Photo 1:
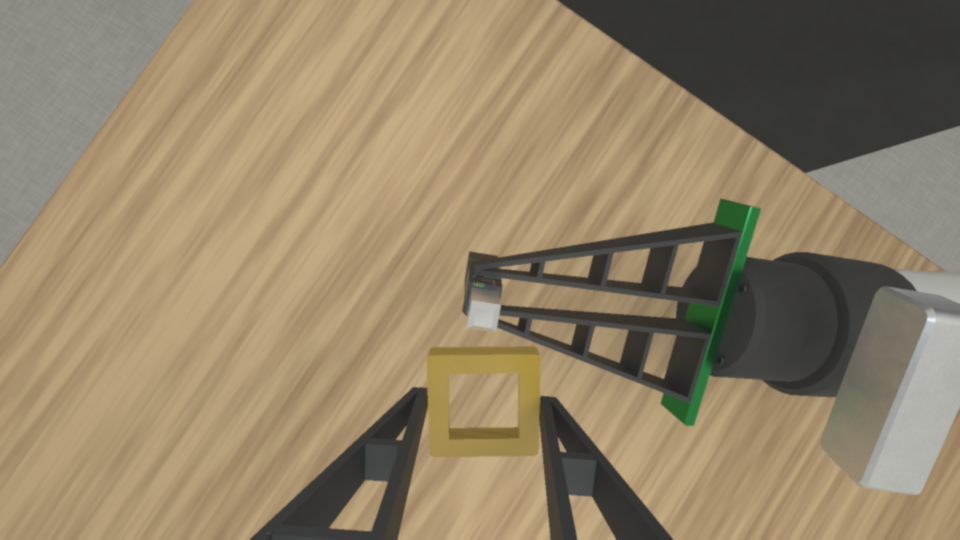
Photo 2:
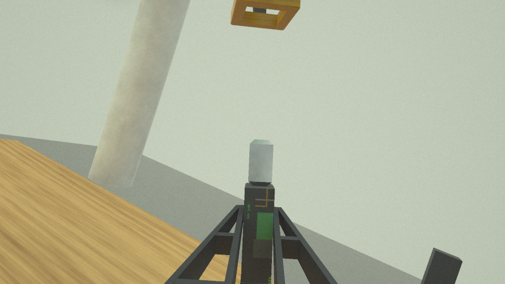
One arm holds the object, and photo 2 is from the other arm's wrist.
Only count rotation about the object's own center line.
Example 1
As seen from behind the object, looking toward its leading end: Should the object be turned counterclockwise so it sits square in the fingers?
No

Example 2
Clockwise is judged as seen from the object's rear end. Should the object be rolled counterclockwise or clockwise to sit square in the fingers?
Clockwise

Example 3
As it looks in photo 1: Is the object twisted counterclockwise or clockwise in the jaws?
Counterclockwise
